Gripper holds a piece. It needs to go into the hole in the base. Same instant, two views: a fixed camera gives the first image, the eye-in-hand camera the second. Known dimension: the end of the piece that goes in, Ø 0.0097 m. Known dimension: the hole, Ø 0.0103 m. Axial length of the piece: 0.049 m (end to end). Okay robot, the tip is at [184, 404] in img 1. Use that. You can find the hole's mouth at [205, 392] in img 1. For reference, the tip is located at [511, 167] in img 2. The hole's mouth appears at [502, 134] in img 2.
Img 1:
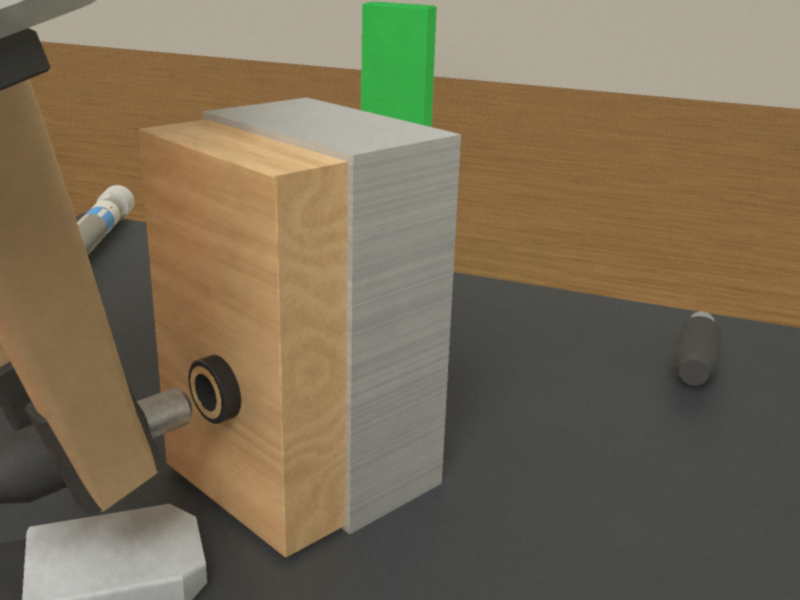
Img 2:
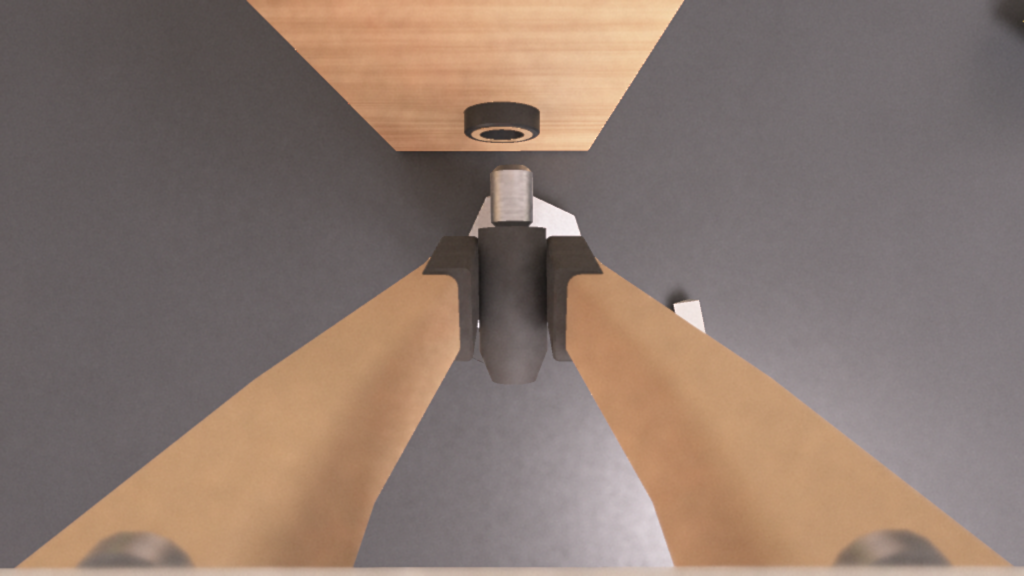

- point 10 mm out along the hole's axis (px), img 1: [170, 405]
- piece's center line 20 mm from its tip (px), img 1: [110, 433]
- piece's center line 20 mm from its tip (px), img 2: [512, 254]
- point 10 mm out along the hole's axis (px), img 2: [502, 178]
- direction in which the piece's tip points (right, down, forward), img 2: [-0.01, -1.00, -0.04]
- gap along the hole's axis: 7 mm
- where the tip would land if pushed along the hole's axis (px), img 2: [511, 134]
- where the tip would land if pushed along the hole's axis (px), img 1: [210, 395]
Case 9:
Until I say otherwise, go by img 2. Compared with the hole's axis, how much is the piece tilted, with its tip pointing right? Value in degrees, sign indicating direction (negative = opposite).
-0.5
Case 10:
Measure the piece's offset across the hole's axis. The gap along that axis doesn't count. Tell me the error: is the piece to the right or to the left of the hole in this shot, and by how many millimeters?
To the right, 2 millimeters
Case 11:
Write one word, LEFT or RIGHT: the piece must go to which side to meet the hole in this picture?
LEFT
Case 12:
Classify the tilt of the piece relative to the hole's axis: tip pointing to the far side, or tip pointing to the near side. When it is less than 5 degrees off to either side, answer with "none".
none
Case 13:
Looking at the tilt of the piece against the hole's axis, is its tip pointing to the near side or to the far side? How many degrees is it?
0.3 degrees to the near side
